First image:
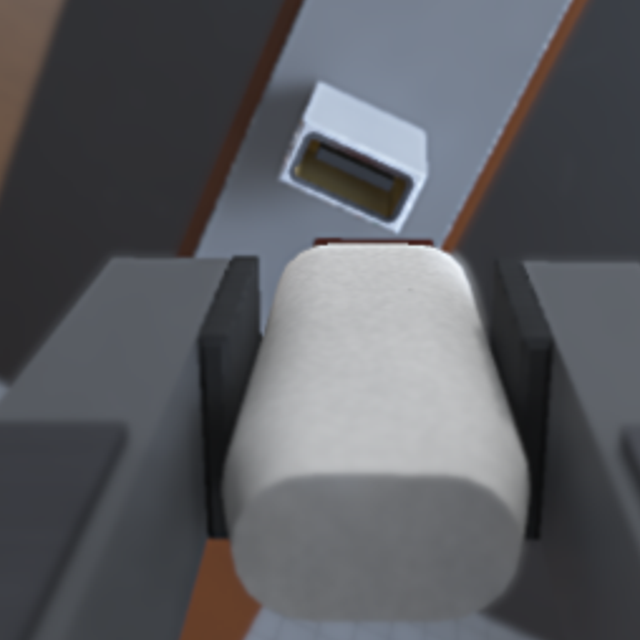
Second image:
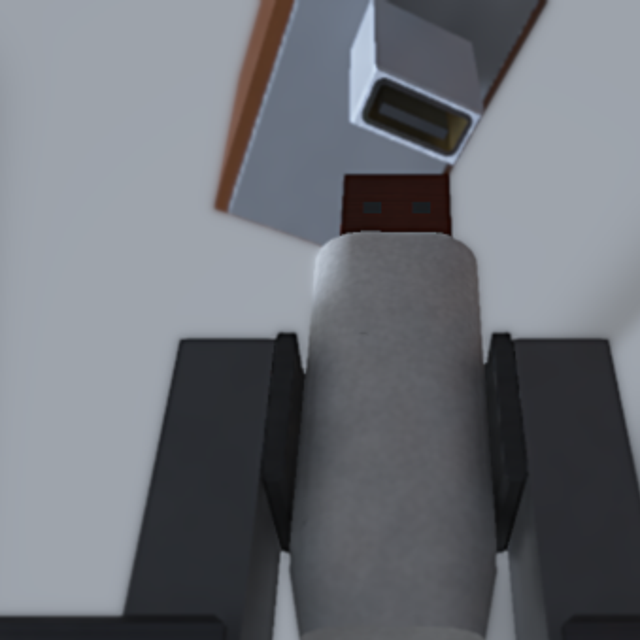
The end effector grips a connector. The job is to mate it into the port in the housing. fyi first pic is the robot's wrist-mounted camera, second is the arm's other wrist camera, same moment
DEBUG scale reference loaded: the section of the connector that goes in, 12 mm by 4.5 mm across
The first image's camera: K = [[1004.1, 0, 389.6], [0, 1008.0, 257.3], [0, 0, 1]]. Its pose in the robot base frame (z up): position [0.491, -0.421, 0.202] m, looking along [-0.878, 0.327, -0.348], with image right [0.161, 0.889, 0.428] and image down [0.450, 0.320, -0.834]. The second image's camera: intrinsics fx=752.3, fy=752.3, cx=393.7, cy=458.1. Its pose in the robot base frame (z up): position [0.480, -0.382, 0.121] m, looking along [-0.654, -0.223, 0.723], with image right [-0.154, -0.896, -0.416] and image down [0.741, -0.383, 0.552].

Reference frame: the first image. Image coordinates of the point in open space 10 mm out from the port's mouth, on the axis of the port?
[346, 206]

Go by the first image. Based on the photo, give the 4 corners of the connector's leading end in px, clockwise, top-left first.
[313, 237], [433, 238], [432, 281], [314, 280]

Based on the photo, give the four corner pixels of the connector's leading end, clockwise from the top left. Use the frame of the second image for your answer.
[343, 171], [451, 172], [448, 204], [345, 204]

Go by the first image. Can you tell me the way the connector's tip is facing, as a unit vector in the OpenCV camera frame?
[-0.02, -0.28, 0.96]

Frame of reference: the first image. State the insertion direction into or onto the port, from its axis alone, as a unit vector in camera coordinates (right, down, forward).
[0.02, -0.38, 0.93]

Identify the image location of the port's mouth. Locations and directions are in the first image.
[351, 178]

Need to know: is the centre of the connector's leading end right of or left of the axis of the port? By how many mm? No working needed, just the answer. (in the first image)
3.5 mm right

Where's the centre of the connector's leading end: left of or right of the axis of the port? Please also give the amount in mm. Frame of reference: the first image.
3.5 mm right

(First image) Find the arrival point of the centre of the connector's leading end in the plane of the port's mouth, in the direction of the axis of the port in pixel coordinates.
[379, 198]

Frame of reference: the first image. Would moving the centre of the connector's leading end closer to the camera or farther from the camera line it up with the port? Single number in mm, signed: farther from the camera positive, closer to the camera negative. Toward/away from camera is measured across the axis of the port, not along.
-2.0

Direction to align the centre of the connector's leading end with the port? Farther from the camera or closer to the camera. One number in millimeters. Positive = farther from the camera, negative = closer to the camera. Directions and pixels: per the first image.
-2.0

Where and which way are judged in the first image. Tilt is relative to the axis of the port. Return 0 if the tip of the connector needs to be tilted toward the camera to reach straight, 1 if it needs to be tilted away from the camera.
0

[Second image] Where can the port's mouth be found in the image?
[417, 118]

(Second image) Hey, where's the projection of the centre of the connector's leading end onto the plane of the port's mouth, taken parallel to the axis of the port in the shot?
[392, 101]

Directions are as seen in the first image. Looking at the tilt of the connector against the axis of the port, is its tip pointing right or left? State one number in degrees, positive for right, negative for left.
-1

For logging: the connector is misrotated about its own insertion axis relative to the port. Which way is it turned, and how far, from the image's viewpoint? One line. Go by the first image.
counterclockwise 25 degrees

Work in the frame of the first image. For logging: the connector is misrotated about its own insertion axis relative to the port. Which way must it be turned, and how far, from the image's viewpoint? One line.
clockwise 25 degrees

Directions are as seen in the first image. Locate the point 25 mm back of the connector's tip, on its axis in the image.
[374, 350]

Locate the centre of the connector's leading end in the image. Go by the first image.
[373, 259]

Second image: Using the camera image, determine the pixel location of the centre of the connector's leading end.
[397, 188]
